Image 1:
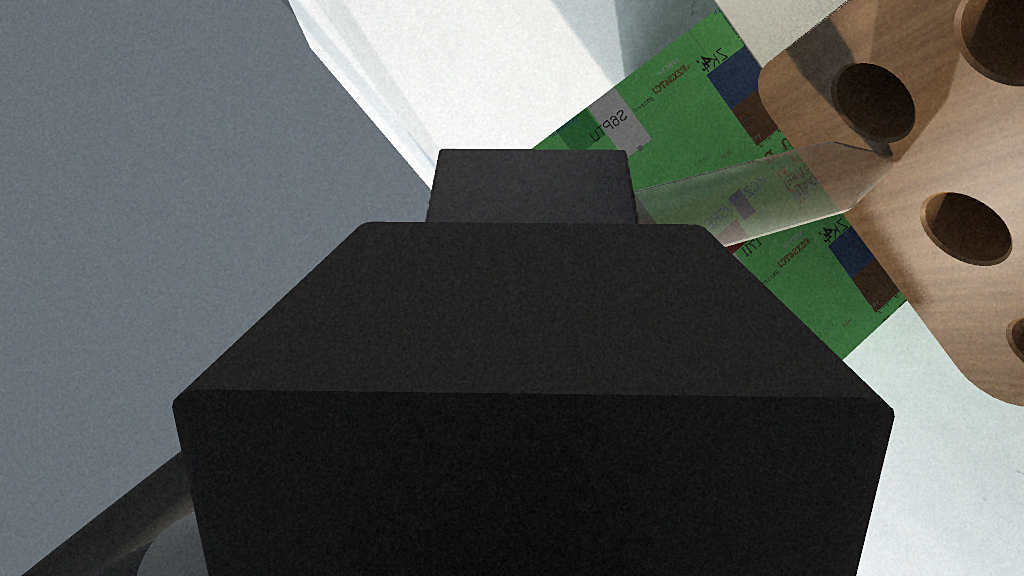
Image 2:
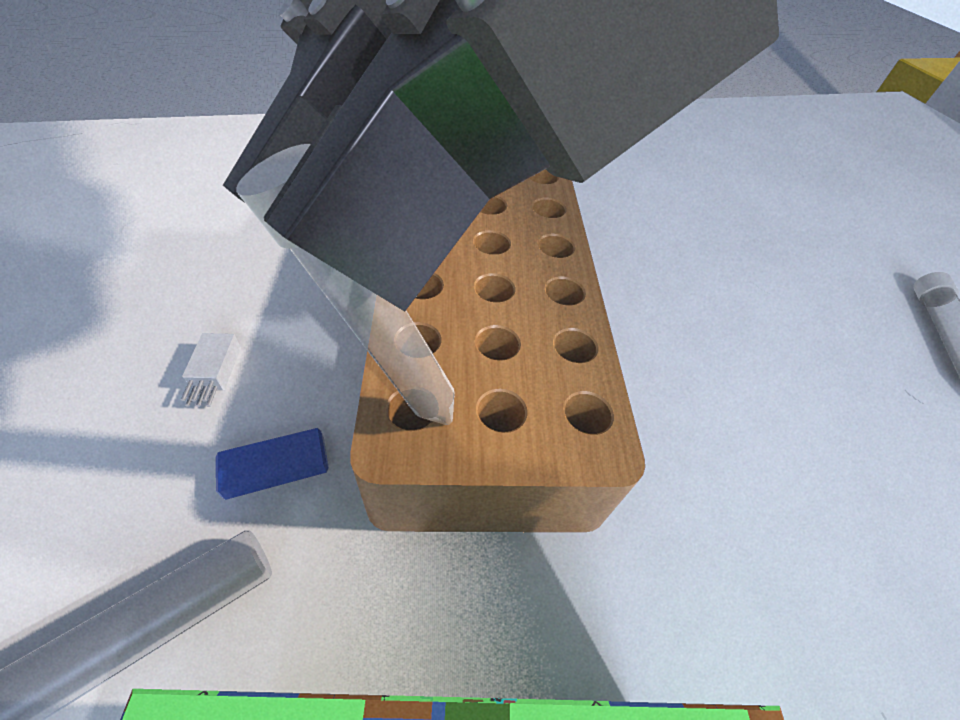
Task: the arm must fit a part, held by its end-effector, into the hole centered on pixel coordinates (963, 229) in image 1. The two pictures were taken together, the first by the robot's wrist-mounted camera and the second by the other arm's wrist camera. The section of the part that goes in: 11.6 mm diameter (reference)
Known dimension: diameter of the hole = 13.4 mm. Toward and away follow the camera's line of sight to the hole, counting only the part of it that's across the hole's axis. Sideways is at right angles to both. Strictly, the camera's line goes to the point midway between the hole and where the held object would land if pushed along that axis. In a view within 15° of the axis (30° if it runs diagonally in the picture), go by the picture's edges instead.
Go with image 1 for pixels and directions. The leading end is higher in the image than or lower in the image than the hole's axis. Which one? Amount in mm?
higher, 15.5 mm

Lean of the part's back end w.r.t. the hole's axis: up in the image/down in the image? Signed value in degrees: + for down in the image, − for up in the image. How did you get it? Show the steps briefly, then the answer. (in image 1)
Leading end at (886, 162)
30 mm back along its center line: (726, 206)
If it were straight, that would be at (755, 275)
The difference has a component of 67.1 px up in the image
At about 6.6 px/mm, that's 67.1 / 6.6 = 10.2 mm
Its back end leans asin(10.2 / 30) = 20° that way, so its leading end points down in the image
Answer: -20

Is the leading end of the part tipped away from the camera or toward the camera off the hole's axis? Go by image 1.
away
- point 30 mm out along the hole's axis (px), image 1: (833, 349)
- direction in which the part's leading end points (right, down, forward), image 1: [0.94, -0.26, 0.23]
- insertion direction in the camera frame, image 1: [0.77, -0.61, 0.18]
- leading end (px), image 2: (447, 420)
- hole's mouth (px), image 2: (501, 410)
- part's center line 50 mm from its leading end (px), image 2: (354, 283)
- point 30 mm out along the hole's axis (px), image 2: (516, 340)
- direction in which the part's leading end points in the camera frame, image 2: [0.31, 0.62, 0.72]
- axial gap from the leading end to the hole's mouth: 0.7 mm
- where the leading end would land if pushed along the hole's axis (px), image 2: (447, 421)
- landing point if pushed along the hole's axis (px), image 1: (889, 160)
